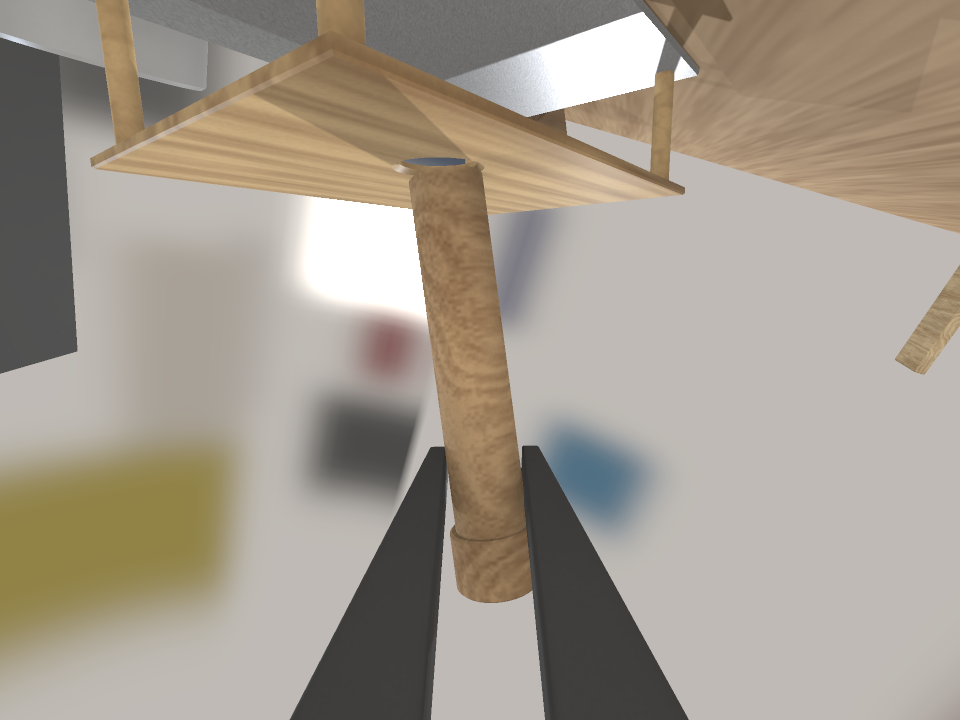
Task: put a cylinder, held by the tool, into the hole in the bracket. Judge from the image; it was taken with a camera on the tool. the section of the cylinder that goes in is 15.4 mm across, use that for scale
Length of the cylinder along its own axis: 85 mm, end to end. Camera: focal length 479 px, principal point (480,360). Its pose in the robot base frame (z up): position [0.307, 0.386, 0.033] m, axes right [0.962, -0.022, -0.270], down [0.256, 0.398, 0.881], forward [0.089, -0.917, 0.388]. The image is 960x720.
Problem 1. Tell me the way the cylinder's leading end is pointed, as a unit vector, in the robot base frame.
[-0.38, -0.36, -0.85]

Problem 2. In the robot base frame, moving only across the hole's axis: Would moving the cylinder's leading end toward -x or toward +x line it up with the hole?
-x

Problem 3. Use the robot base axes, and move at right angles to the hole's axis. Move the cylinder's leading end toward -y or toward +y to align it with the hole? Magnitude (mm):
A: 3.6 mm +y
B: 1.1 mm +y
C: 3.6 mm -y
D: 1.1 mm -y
A

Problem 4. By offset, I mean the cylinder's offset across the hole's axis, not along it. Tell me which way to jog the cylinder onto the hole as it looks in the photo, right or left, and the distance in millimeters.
Left, 1.4 millimeters

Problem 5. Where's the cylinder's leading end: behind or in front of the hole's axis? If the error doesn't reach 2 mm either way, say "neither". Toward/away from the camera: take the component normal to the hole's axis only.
behind

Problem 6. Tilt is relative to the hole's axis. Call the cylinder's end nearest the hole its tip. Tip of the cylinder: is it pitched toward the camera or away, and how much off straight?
Away, 9°

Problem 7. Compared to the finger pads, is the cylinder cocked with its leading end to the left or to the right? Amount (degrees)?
left, 7 degrees

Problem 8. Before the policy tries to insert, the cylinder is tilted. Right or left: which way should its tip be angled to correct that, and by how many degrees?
Right, 6 degrees

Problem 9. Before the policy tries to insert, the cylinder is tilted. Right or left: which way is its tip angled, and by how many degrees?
Left, 6 degrees
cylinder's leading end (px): (445,180)
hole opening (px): (438,168)
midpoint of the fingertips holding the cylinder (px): (484,459)
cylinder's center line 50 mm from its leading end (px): (477,417)
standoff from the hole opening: 1.6 mm
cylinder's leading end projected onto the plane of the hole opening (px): (445,171)
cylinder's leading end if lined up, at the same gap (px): (438,176)
